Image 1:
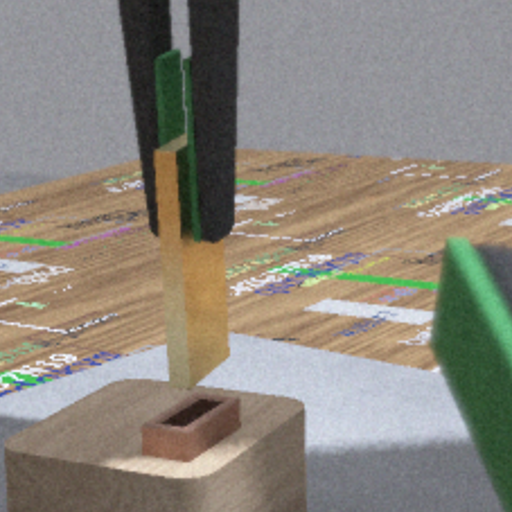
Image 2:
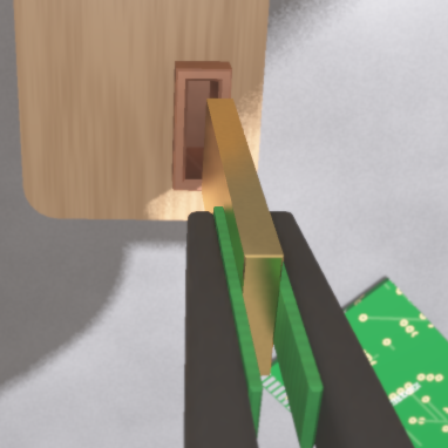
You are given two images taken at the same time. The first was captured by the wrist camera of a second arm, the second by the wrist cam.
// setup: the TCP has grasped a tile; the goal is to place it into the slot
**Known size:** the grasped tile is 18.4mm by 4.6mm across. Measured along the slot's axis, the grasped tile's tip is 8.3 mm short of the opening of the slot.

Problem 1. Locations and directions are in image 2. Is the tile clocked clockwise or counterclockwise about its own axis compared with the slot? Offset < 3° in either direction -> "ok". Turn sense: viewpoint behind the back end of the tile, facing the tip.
ok
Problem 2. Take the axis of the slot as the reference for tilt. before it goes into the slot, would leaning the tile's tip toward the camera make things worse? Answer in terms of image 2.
yes
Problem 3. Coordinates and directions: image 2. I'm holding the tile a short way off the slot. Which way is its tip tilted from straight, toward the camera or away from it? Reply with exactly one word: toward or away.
toward
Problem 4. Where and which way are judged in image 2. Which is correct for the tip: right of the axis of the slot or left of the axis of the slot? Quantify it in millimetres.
Right, 2.1 mm
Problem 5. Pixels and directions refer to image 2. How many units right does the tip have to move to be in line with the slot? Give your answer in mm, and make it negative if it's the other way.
-2.1
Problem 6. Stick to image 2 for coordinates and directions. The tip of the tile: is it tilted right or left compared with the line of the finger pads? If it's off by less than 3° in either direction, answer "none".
none
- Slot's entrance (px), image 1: (191, 410)
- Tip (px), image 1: (200, 372)
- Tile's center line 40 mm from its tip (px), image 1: (188, 180)
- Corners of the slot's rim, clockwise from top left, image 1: (157, 422), (200, 396), (224, 399), (182, 426)
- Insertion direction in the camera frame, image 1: [0.05, 0.99, 0.16]
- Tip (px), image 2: (216, 146)
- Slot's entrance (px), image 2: (201, 132)
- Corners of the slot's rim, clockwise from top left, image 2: (188, 81), (219, 82), (214, 180), (185, 180)
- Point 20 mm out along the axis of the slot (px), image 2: (209, 171)
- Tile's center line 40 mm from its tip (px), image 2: (248, 278)
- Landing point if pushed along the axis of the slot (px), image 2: (213, 131)
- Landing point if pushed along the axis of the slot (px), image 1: (201, 411)
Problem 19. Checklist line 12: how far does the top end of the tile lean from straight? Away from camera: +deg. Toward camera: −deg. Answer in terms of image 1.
-6°
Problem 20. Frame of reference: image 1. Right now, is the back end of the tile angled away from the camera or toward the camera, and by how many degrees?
Toward the camera, 6 degrees
